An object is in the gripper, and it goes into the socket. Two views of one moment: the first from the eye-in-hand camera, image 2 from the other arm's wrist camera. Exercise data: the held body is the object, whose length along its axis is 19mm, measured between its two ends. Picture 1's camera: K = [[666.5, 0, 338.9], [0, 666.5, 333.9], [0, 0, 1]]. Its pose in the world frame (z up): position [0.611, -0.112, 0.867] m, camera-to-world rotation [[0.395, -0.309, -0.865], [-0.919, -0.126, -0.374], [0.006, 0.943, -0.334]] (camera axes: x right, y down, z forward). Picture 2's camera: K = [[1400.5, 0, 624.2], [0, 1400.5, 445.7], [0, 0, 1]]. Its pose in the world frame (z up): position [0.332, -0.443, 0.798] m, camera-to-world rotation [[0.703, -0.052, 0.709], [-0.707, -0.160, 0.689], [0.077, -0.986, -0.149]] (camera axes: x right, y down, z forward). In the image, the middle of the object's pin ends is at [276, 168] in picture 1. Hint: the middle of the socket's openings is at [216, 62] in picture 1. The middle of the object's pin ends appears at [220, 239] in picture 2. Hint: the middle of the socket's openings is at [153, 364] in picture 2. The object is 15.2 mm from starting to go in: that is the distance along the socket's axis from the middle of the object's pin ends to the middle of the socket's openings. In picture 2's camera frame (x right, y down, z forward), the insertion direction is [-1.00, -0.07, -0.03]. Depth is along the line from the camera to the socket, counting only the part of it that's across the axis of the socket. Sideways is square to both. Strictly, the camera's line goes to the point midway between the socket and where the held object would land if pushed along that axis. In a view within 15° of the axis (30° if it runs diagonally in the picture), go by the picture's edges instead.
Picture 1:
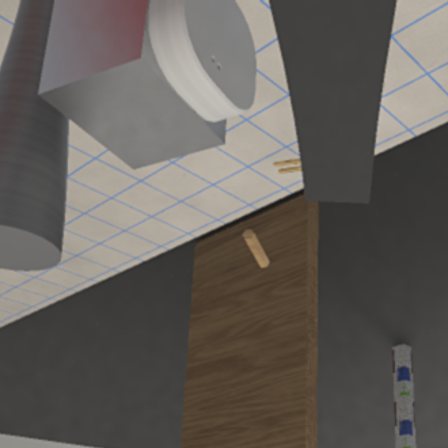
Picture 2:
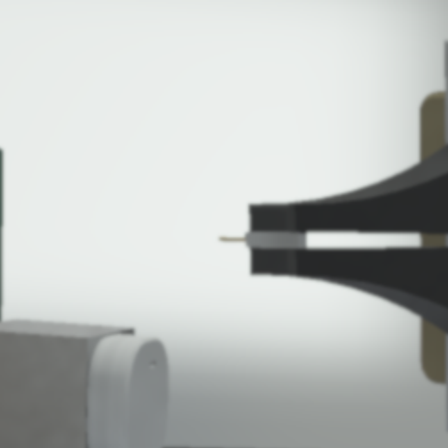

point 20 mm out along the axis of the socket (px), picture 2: [239, 370]
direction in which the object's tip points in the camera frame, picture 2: [-1.00, -0.02, 0.04]
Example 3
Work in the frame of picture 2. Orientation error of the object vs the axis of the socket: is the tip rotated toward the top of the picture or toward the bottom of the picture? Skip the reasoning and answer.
down
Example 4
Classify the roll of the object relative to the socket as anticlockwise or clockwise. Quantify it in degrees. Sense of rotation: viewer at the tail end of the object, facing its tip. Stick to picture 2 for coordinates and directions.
0°
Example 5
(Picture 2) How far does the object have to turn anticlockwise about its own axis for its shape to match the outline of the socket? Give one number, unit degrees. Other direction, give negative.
0
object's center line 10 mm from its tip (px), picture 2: [263, 239]
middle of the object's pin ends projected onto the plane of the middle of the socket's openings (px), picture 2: [154, 233]
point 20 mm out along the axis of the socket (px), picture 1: [295, 36]
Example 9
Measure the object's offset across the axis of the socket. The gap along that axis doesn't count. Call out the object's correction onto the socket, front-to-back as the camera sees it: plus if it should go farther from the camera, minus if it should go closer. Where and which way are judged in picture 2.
+4 mm
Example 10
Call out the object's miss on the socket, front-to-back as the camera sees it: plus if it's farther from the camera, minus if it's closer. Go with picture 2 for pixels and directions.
-4 mm
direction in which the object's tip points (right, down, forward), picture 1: [-0.94, 0.06, 0.33]
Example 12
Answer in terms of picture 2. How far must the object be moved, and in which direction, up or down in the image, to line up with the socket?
30 mm down
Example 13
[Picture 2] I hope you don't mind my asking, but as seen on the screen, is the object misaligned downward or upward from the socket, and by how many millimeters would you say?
Upward, 30 mm
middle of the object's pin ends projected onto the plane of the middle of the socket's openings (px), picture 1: [213, 184]
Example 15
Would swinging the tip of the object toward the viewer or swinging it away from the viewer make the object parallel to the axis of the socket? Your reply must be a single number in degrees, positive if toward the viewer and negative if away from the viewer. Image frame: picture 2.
4
